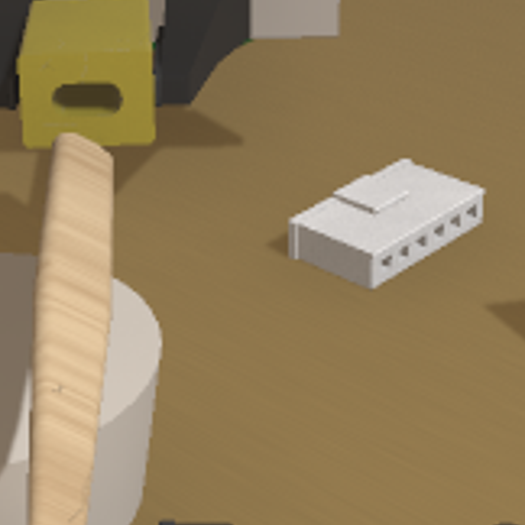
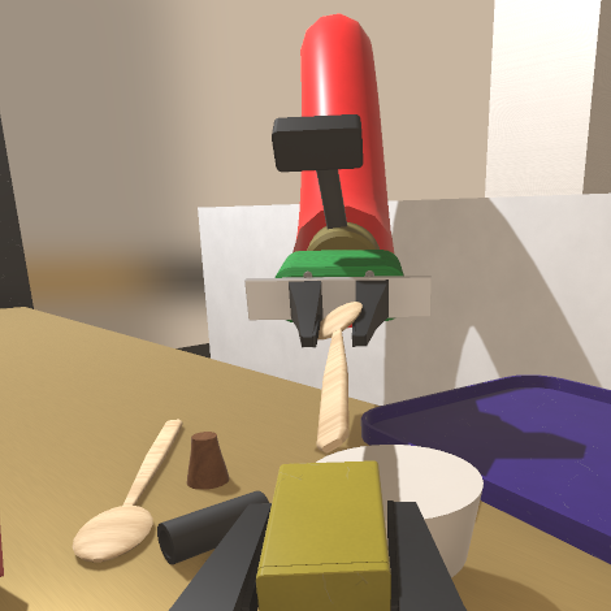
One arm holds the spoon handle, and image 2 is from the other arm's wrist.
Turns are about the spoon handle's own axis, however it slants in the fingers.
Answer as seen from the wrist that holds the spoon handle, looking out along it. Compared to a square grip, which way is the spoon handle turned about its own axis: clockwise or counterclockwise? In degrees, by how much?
31° clockwise
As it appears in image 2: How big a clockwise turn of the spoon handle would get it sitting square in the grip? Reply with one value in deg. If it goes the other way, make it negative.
31
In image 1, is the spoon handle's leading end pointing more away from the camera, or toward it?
away
